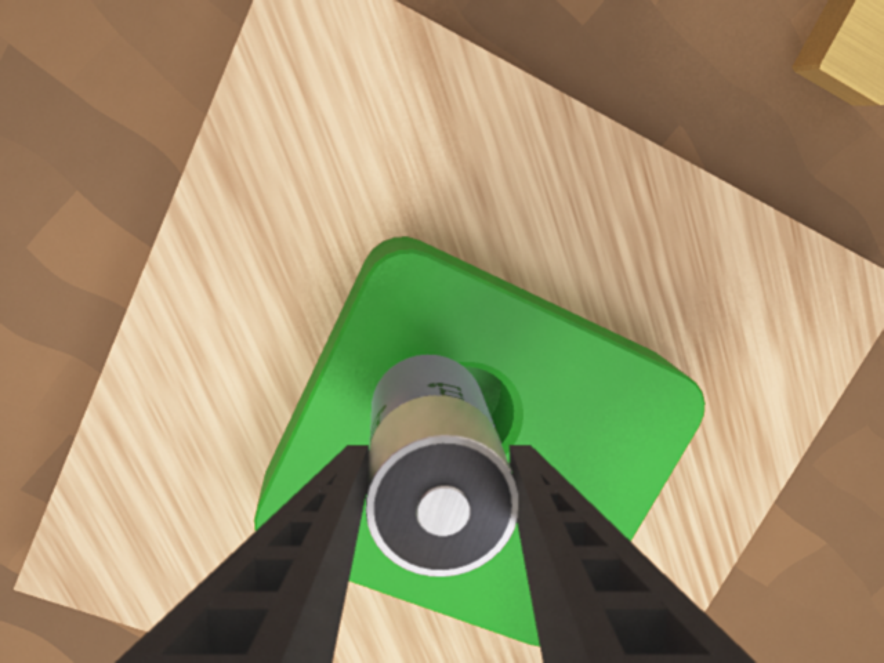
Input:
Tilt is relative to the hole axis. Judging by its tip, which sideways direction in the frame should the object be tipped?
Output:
Left
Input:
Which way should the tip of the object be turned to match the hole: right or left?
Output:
Left
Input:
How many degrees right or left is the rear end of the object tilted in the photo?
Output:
2° left.
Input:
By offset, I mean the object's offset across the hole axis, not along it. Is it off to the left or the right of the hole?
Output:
left
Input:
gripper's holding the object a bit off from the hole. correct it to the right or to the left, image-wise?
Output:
to the right
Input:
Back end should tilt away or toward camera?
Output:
away
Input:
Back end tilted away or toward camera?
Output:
toward
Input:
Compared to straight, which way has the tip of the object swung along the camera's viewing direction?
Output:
Away from the camera
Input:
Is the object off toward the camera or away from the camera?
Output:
toward the camera
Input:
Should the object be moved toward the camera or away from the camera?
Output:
away from the camera
